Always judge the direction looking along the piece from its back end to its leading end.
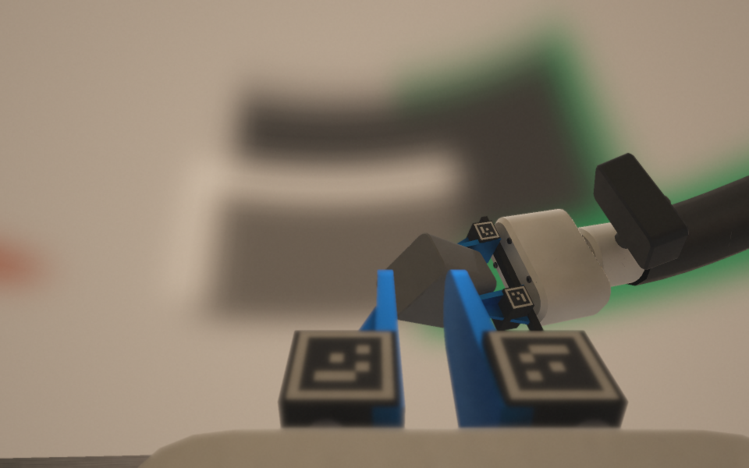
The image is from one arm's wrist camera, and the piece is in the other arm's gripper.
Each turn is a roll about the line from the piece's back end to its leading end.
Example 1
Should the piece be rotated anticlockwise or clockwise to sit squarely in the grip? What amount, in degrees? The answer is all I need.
anticlockwise, 6 deg
